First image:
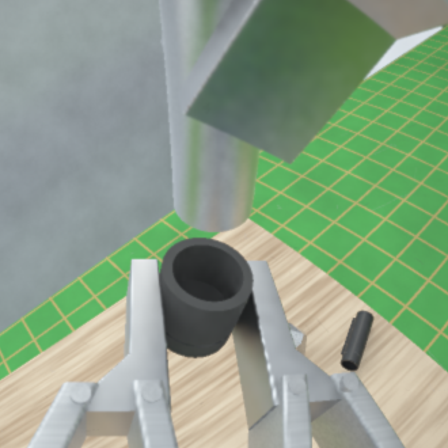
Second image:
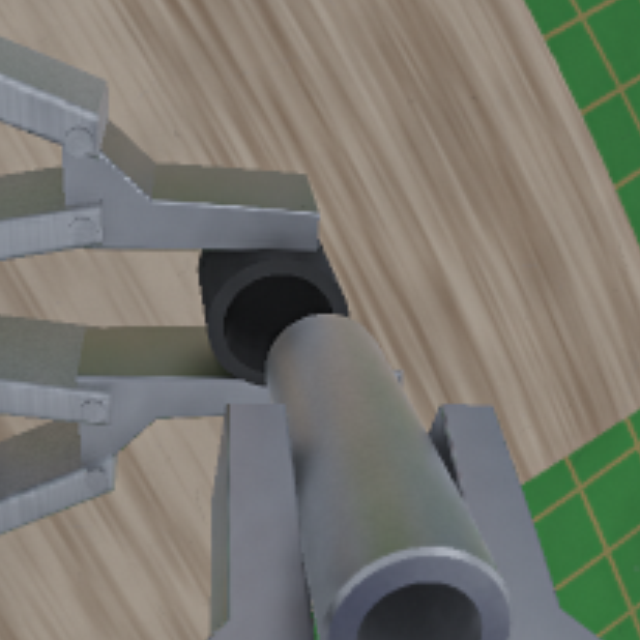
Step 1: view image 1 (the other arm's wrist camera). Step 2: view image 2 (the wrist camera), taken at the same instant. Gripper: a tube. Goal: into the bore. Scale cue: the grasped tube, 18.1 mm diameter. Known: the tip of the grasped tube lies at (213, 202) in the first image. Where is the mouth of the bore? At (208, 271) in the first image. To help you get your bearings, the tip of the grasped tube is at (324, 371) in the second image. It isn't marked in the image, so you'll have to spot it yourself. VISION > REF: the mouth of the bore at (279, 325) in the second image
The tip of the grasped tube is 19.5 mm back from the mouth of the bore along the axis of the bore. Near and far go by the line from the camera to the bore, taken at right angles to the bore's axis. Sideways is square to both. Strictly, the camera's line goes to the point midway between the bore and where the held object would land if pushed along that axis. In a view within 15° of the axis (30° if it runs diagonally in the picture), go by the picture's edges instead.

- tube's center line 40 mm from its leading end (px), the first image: (216, 39)
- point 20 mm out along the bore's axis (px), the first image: (226, 214)
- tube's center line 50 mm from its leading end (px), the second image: (383, 530)
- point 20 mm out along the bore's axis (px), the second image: (296, 386)
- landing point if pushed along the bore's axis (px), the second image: (304, 313)
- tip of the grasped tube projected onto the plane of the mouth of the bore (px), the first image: (197, 258)
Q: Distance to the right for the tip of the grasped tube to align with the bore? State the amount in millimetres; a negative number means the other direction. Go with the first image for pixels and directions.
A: +4
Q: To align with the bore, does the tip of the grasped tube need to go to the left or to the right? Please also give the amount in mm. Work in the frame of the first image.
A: right, 4 mm
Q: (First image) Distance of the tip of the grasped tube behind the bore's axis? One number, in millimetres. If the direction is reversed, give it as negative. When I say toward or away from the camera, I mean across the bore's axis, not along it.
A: +3
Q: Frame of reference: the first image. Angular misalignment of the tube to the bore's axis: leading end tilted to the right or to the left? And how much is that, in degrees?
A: right, 8°
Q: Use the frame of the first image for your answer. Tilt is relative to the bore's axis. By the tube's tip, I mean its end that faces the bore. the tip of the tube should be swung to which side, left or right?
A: left
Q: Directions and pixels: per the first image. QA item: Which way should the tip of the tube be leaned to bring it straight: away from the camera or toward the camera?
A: The tip should be leaned 7° toward the camera.
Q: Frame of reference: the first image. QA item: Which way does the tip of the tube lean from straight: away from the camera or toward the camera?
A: The tip leans 7° away from the camera.
